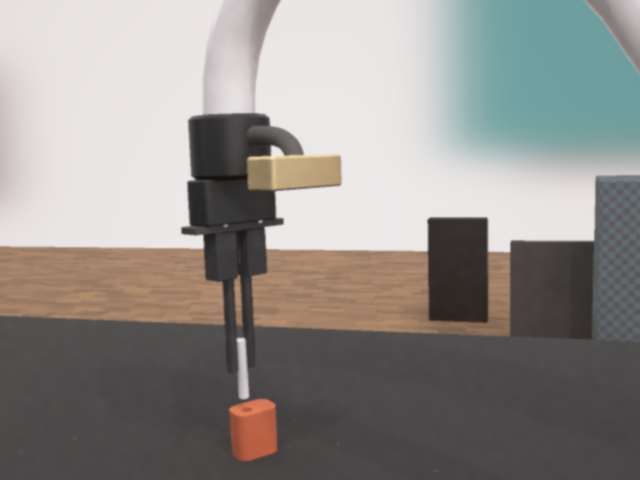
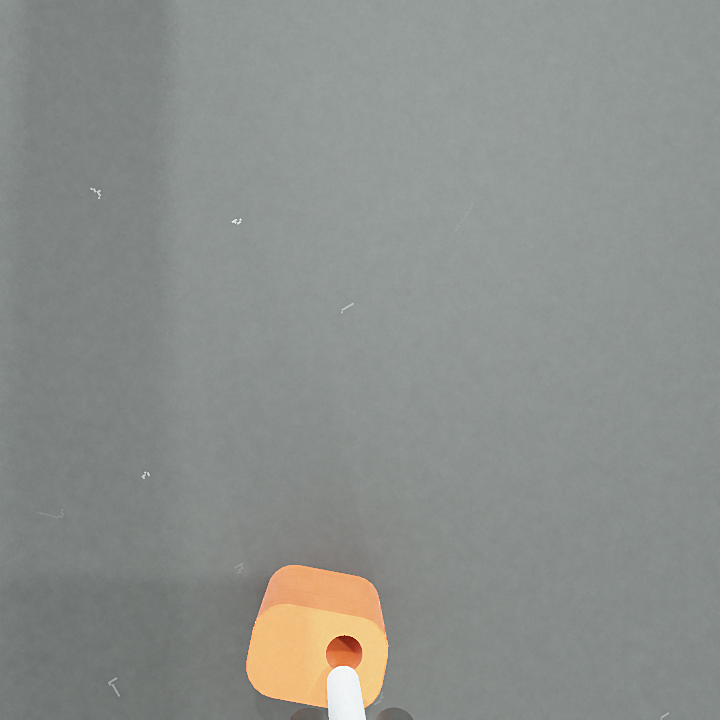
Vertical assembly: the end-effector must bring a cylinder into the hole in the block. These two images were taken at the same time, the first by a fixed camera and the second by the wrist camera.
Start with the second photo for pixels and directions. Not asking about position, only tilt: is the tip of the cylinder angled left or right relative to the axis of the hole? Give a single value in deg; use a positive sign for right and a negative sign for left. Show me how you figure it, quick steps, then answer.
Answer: Tip at [343, 682]
10 mm back along its center line: [345, 700]
If it were straight, that would be at [343, 701]
The difference has a component of 1.7 px right
At about 4.39 px/mm, that's 1.7 / 4.39 = 0.4 mm
Its tail end leans asin(0.4 / 10) = 2° that way, so its tip points left
Answer: -2
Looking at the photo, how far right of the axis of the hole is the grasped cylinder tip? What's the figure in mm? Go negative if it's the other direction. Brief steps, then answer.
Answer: Tip at [343, 682], hole at [344, 653]
Gap along the axis ≈ 10.1 mm
Pushed straight in, it lands at [342, 665]
Its miss has a component of 1.9 px left
Scale that way ≈ 3.88 px/mm
Offset = 1.9 / 3.88 = 0.5 mm
Answer: -0.5
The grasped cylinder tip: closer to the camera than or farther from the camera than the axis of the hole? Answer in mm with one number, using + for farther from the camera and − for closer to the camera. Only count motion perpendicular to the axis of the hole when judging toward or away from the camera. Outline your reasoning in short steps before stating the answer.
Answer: The second photo: tip at [343, 682], hole at [344, 653]
The first photo: tip at [244, 396], hole at [246, 409]
Let g be the gap along the axis, d the offset away from the second photo's camera, and s the offset to the right in the second photo
s ≈ -0.5 mm
In the second photo it looks 6.4 mm out along the axis: 0.36 g + 0.93 d = 6.4
In the first photo it looks 10.3 mm out along the axis: 0.93 g + 0.29 d - 0.23 s = 10.3
Solving: g = 10.0 mm, d = 3.0 mm
Answer: +3.0
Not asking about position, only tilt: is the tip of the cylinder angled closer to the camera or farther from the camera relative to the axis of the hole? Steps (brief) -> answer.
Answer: If it were straight, the cylinder would be seen about 23° from end-on
It's seen about 21° from end-on
Its tail end leans 23 - 21 = 2° closer to the camera, so its tip points farther from the camera
Answer: Farther
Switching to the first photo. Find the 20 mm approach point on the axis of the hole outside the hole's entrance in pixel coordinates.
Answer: [245, 386]
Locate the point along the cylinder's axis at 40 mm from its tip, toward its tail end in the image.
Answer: [240, 350]
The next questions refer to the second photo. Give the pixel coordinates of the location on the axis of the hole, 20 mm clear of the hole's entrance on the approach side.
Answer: [345, 688]
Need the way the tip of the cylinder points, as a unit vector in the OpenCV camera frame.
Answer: [-0.07, 0.07, 1.00]
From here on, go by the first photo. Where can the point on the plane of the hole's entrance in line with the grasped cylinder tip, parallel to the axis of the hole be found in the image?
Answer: [244, 408]
